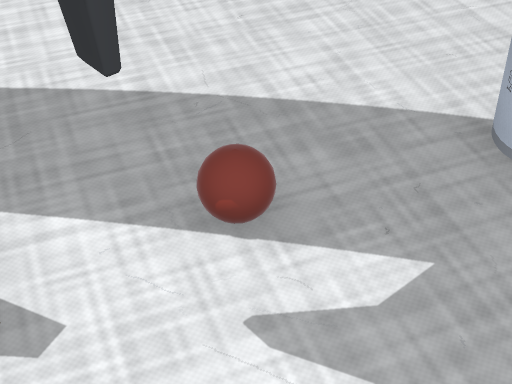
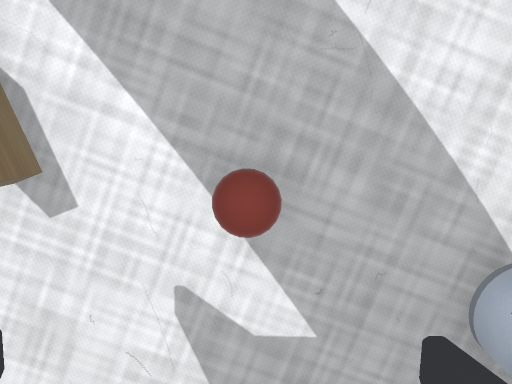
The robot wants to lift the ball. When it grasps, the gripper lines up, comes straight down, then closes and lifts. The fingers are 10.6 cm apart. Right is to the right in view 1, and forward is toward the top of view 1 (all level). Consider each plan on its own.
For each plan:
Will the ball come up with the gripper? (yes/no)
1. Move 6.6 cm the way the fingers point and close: no
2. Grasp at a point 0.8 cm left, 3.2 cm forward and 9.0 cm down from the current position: yes
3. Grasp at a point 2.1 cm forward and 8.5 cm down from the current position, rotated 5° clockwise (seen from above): yes
